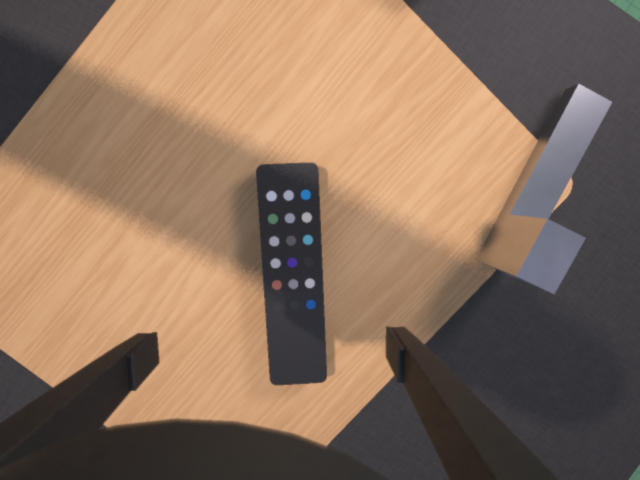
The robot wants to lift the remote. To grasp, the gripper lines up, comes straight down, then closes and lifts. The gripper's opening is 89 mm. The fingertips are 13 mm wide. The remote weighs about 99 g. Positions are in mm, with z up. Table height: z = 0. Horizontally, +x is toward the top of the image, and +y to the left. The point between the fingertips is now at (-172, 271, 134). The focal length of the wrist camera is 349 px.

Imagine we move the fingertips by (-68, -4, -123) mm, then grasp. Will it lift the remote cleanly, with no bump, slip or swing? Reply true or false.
true

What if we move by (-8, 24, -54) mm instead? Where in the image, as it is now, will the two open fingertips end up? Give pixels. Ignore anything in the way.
(156, 318) and (320, 314)

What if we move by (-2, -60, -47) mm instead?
(312, 310) and (477, 306)

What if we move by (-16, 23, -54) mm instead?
(159, 332) and (321, 328)

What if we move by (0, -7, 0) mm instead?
(178, 347) and (403, 341)
